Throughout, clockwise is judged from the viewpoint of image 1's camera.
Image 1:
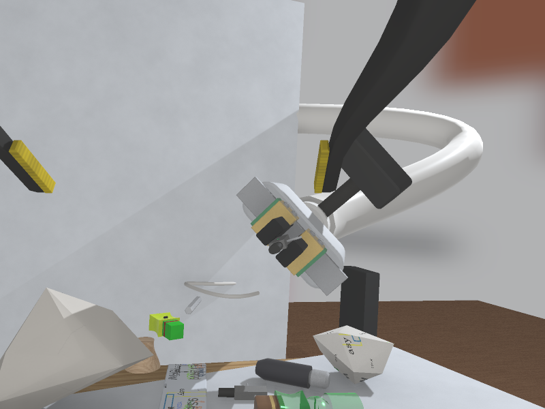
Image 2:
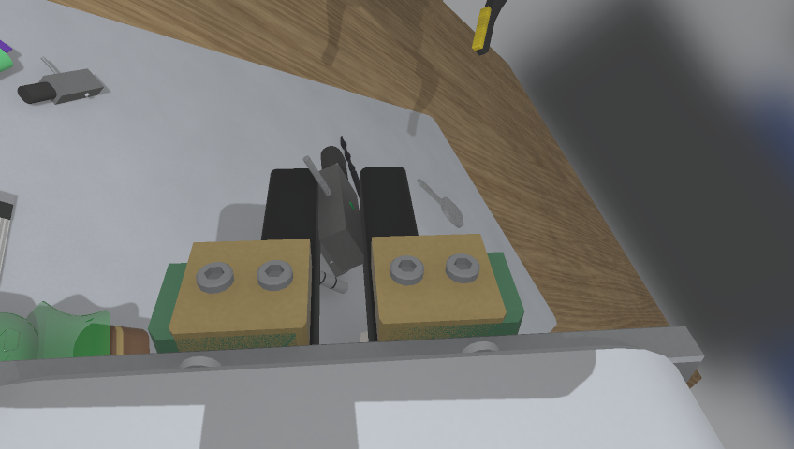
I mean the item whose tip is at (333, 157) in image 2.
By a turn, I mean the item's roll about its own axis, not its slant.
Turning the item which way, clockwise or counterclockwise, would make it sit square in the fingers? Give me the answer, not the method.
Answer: counterclockwise
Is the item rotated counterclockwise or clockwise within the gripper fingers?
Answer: clockwise
